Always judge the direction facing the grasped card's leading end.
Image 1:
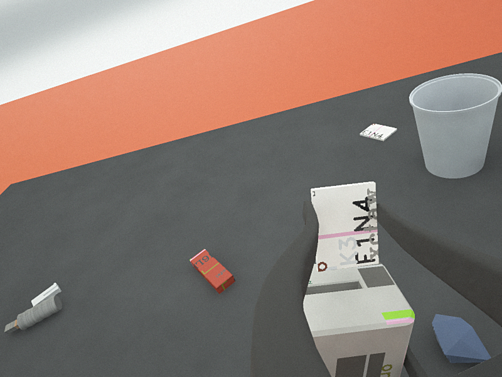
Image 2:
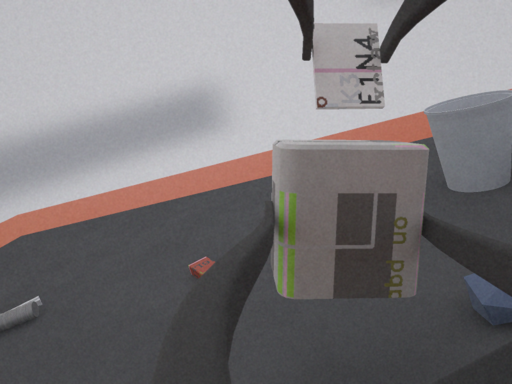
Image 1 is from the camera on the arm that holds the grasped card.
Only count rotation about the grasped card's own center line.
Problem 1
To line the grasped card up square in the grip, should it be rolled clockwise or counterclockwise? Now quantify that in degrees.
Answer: counterclockwise, 9 degrees

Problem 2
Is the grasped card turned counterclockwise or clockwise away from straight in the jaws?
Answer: clockwise
